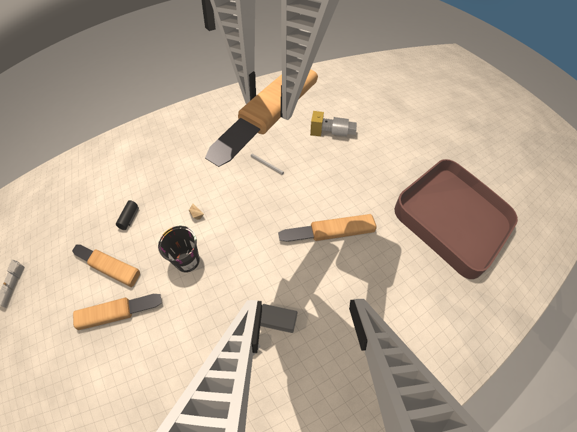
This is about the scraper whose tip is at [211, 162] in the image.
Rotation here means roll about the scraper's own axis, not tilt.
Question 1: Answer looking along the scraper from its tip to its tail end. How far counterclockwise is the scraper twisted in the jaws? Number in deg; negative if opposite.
-10
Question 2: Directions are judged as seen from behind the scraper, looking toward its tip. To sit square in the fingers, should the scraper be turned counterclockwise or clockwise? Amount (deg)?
clockwise, 10°
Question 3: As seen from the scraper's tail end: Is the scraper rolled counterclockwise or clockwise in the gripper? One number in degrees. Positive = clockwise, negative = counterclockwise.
-10
